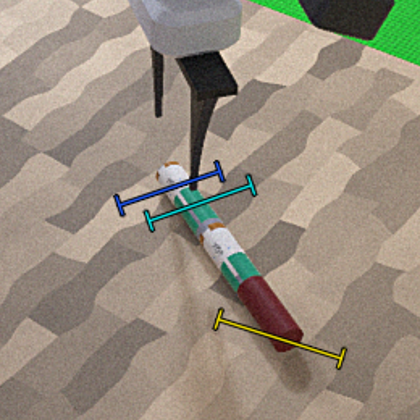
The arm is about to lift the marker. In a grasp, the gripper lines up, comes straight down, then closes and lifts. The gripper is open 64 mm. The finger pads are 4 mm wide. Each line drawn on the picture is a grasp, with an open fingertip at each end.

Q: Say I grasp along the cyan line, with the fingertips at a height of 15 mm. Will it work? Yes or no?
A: No
